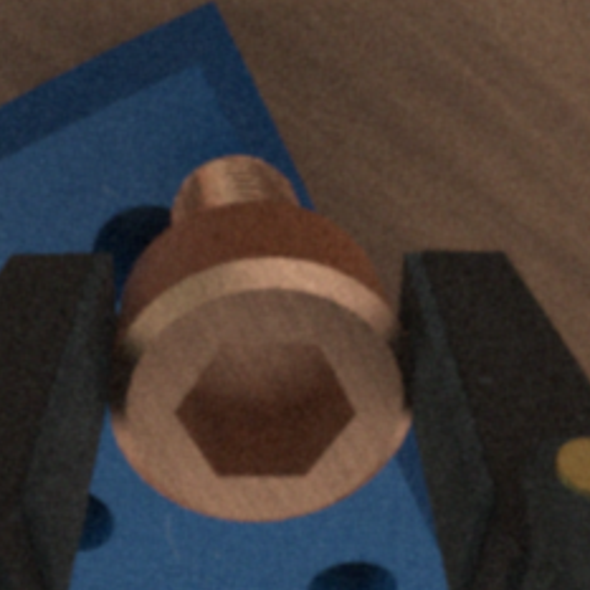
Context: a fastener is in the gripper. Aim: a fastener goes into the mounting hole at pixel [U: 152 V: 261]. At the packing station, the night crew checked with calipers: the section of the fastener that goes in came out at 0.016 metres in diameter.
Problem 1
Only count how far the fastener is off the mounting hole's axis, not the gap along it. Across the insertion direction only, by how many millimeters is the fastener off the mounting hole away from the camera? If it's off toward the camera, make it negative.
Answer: -10 mm

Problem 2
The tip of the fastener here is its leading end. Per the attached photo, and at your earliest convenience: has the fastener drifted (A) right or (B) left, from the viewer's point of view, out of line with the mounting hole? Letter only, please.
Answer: A

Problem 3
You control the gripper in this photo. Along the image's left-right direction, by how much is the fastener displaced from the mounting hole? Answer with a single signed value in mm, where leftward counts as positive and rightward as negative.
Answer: -10 mm

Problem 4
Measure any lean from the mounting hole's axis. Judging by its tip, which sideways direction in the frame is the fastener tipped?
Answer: Left

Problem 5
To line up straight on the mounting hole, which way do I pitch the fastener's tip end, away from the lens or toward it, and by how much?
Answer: Toward the lens, 6.5°

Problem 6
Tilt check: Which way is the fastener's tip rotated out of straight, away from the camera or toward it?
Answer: The tip is rotated 6.5° away from the camera.

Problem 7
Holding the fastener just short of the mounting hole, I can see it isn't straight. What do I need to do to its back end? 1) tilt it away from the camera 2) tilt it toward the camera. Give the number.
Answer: 1
